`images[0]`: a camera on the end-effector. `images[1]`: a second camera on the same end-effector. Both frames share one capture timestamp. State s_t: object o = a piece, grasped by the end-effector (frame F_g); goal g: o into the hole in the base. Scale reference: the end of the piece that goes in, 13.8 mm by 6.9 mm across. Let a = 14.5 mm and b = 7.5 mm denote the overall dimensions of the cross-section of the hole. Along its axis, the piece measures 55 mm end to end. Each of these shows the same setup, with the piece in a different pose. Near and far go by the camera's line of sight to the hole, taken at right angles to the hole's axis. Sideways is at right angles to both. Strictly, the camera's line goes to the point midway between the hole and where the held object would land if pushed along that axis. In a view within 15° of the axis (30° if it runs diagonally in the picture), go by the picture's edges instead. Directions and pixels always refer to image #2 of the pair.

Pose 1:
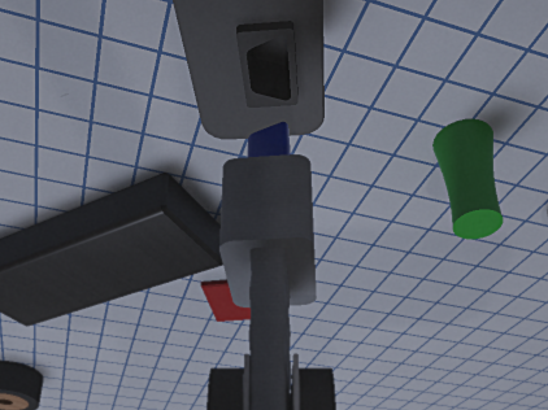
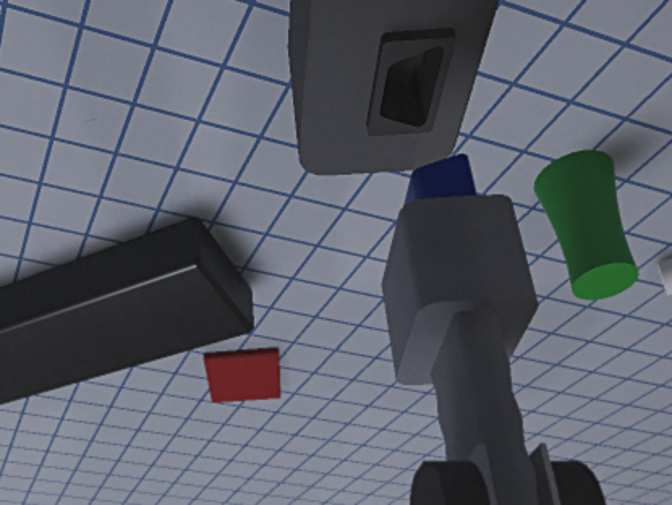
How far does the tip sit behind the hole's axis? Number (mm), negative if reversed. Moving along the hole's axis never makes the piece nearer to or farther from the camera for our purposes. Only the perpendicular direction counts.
0.0
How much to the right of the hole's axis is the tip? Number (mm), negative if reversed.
0.3
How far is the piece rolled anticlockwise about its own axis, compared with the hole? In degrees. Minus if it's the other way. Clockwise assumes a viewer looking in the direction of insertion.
0.0

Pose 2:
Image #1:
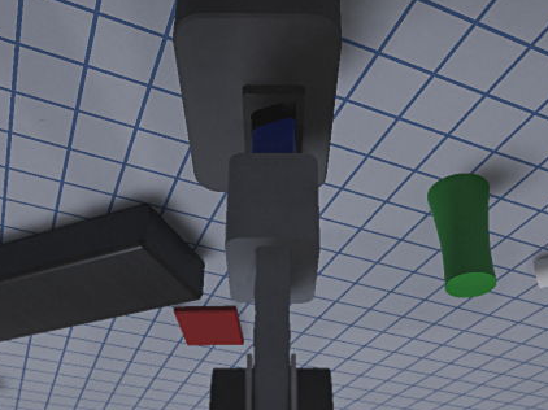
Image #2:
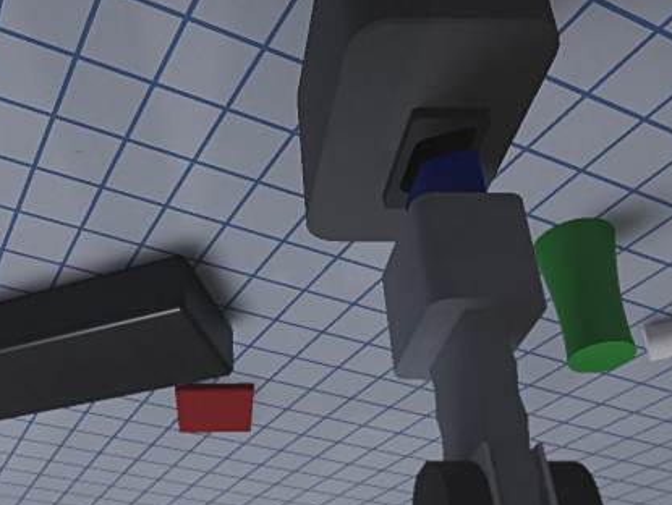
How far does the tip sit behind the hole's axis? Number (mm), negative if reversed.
0.0
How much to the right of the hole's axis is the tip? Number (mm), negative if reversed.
0.1
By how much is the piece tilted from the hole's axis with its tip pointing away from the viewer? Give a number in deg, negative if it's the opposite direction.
-0.5
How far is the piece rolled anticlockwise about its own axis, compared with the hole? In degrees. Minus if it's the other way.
0.0

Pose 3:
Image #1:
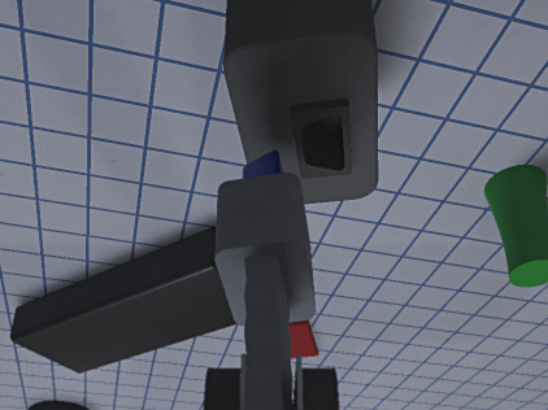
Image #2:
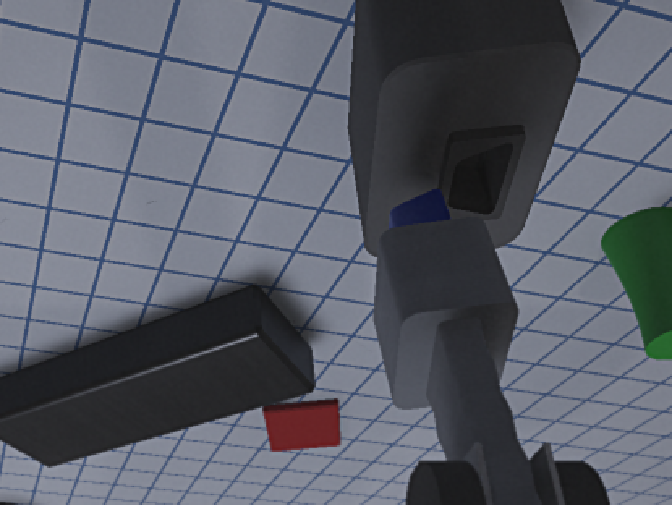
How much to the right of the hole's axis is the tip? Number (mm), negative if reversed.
-10.0
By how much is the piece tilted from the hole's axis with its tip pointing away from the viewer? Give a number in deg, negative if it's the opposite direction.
7.6
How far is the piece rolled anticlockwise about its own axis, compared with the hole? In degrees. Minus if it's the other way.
0.5

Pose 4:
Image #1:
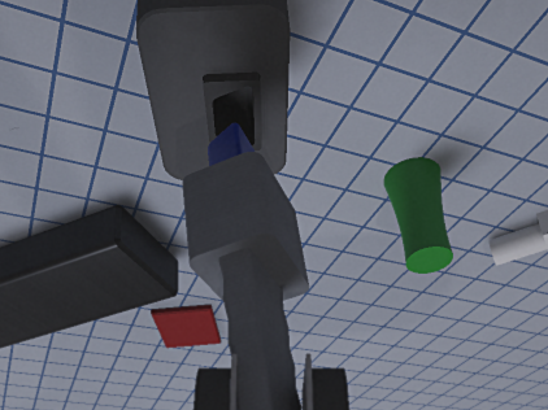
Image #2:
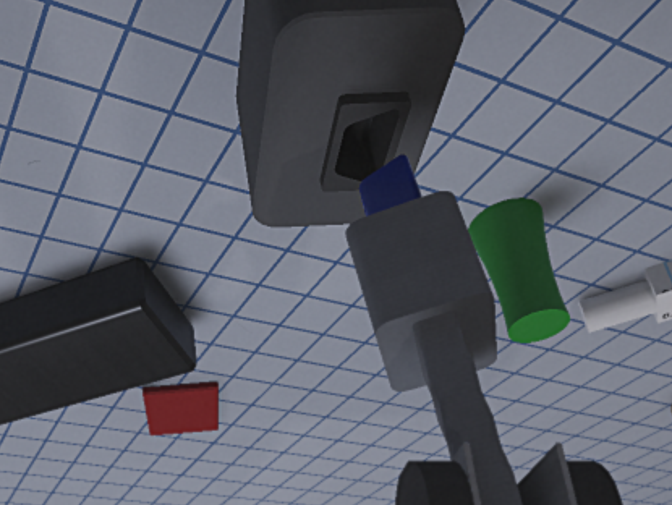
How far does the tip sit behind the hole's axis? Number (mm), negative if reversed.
-4.0
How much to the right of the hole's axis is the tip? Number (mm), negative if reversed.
1.6
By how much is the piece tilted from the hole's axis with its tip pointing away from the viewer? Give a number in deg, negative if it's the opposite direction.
-1.6
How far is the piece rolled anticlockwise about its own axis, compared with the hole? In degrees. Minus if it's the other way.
21.5

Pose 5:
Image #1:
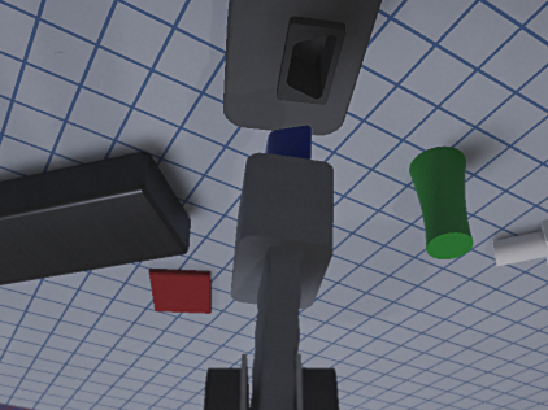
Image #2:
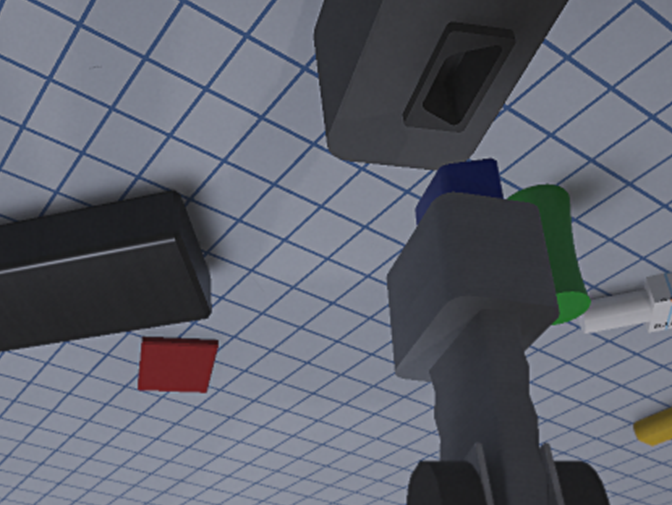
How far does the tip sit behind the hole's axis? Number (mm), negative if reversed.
-2.6
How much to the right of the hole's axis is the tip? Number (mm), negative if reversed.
-4.0
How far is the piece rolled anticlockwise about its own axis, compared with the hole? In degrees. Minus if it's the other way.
-0.1
